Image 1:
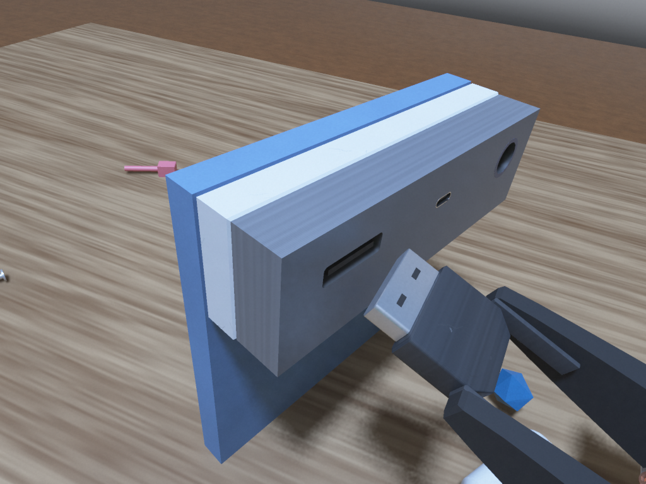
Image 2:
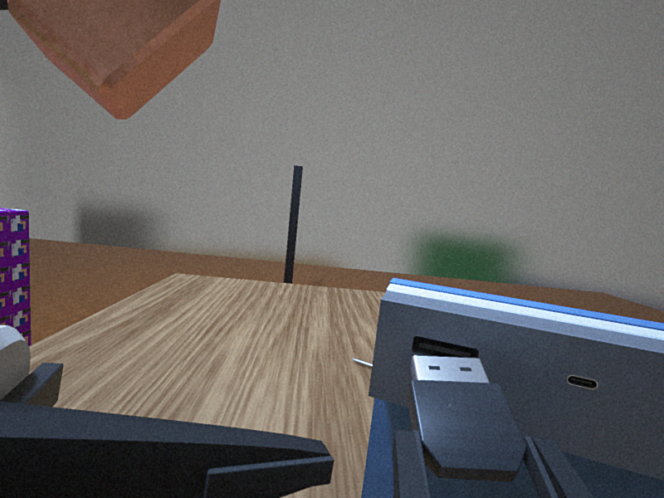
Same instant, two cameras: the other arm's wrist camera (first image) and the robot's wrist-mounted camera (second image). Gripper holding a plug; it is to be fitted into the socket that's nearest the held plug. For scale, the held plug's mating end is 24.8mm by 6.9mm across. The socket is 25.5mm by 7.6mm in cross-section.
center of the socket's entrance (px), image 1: (353, 259)
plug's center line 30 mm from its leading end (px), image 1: (473, 349)
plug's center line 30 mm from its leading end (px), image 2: (469, 447)
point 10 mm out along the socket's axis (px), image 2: (444, 361)
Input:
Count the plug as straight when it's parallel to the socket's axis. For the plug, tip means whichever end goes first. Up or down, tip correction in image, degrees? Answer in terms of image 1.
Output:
Down 6°
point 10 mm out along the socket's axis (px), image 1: (381, 277)
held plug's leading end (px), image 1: (387, 280)
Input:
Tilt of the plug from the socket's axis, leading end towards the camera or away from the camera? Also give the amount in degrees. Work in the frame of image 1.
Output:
towards, 30 degrees
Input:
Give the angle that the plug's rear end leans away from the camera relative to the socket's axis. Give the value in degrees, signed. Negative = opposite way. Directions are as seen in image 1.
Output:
30
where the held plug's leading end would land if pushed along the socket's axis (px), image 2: (444, 350)
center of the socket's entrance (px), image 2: (444, 350)
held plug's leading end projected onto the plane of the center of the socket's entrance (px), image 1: (353, 258)
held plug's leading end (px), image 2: (444, 362)
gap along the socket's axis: 11.9 mm
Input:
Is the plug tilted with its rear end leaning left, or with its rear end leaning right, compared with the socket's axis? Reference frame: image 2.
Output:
right
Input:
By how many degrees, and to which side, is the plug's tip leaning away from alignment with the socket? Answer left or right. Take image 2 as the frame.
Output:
12 degrees, left
